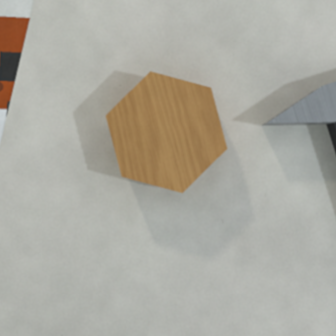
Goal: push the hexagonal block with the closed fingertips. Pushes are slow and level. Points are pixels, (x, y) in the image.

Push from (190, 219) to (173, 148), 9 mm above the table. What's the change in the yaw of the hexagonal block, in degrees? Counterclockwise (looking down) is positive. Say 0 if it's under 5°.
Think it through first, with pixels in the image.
In the image, it goes mostly up.
The center of mass is at (167, 133).
The push's line passes through the center of mass.
Pushing up, through the center of mass, slides it with almost no turn.
Answer: 0
